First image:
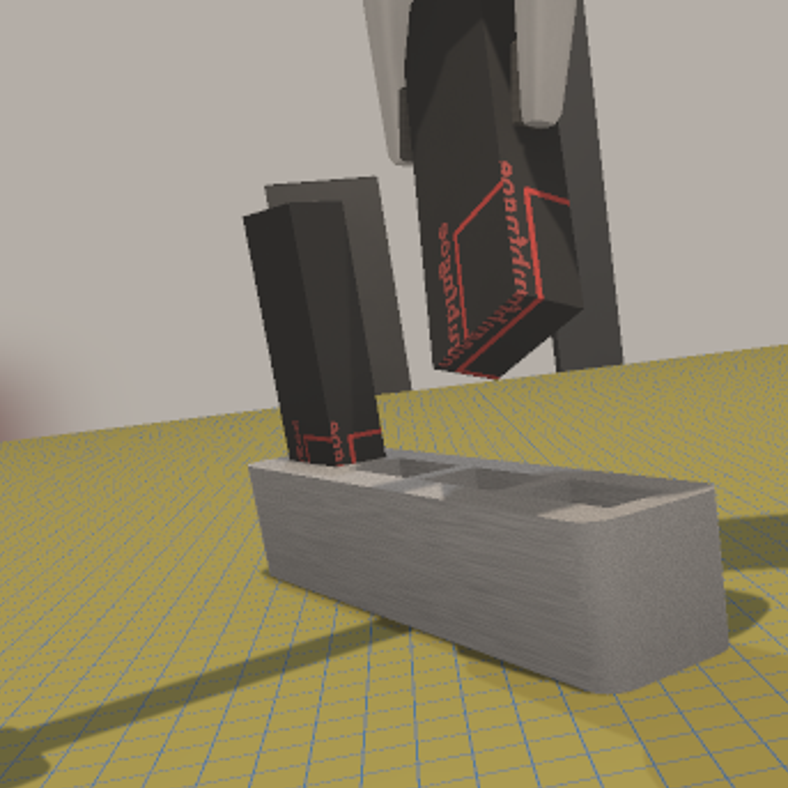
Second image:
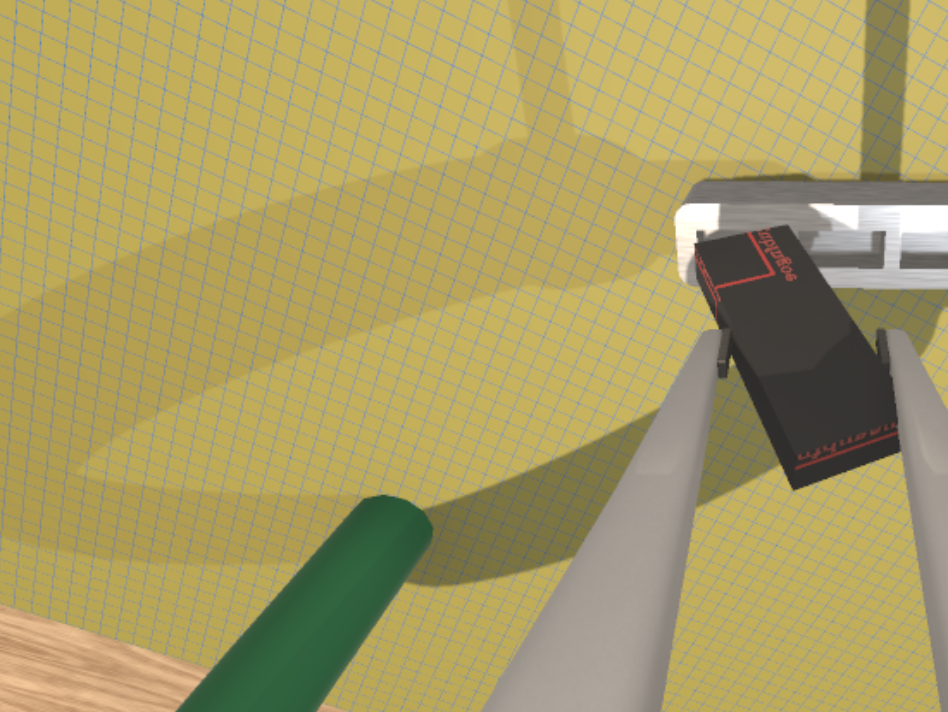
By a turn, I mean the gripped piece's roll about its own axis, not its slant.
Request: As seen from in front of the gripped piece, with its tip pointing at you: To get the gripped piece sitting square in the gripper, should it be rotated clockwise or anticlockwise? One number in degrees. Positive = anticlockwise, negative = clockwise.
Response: -4

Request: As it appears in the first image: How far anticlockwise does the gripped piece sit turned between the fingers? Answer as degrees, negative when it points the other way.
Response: 4

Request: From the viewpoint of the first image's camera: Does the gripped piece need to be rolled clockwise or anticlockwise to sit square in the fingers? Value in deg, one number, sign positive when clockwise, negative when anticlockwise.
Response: 4
